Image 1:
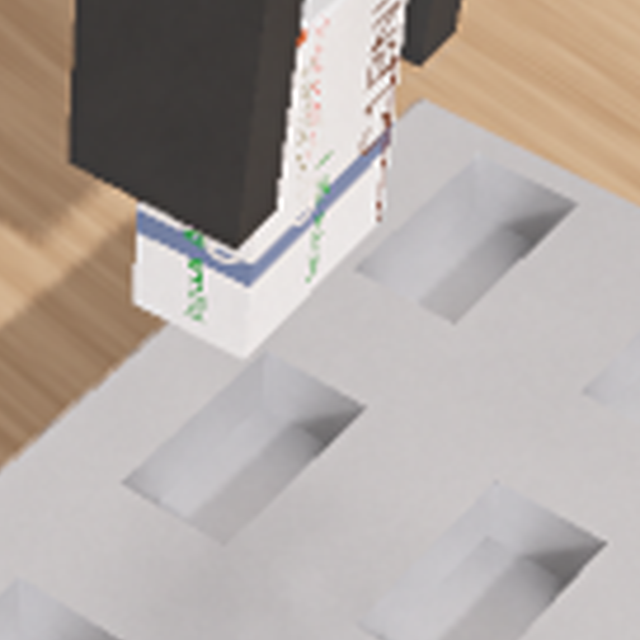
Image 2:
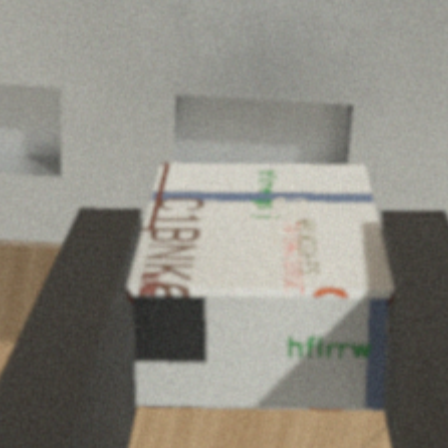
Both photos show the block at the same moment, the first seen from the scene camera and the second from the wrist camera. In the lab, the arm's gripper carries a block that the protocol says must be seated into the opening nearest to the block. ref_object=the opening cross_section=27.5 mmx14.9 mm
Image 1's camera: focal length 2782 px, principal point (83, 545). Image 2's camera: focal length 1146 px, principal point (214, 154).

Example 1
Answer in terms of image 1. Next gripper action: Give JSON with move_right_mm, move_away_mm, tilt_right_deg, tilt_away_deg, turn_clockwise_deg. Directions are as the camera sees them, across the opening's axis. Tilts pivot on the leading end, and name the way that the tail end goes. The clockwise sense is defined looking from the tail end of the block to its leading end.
{"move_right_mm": -0.1, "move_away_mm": 0.3, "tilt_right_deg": 0, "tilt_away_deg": 0, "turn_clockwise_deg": 3}
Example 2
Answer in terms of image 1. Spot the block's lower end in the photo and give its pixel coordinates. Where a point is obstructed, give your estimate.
(259, 264)
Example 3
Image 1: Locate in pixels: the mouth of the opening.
(245, 445)
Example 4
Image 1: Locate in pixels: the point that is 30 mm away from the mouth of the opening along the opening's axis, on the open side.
(259, 253)
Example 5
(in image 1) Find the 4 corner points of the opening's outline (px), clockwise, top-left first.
(120, 483), (265, 349), (368, 407), (224, 546)
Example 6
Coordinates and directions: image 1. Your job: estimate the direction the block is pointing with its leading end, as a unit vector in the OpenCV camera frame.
[0.00, 0.66, 0.75]
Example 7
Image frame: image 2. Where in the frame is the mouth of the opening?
(261, 145)
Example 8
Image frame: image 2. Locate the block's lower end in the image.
(262, 211)
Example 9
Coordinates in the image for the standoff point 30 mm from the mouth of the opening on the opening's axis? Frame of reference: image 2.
(260, 217)
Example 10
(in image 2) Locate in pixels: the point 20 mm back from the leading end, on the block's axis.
(261, 276)
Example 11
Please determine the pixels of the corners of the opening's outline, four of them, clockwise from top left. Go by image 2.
(175, 94), (353, 105), (345, 194), (172, 184)
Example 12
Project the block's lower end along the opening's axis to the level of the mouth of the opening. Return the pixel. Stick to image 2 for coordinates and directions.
(263, 143)
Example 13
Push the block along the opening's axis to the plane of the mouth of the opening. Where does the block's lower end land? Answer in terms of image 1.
(246, 447)
